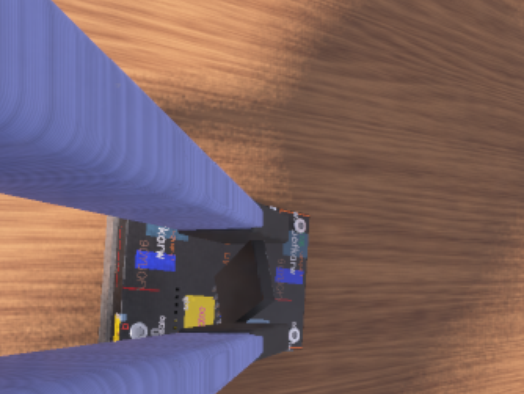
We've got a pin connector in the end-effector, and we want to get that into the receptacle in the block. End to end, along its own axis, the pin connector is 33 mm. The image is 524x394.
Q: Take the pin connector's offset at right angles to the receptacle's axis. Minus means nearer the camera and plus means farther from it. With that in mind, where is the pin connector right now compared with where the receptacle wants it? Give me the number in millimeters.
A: +1.0 mm
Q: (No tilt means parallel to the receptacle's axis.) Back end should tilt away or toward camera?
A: away
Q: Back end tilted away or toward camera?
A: toward
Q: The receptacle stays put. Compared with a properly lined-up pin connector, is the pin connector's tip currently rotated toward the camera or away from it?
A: The tip is rotated 7° away from the camera.
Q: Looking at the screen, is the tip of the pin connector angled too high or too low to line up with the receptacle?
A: Too low
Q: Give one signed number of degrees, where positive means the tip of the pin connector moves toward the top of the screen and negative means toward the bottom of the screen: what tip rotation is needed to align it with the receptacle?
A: 20
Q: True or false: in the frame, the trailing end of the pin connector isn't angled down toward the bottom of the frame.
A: True
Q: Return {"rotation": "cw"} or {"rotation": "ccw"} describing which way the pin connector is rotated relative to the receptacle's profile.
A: {"rotation": "ccw"}
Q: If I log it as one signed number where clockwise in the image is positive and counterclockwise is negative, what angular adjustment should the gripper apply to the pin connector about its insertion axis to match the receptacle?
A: 4°
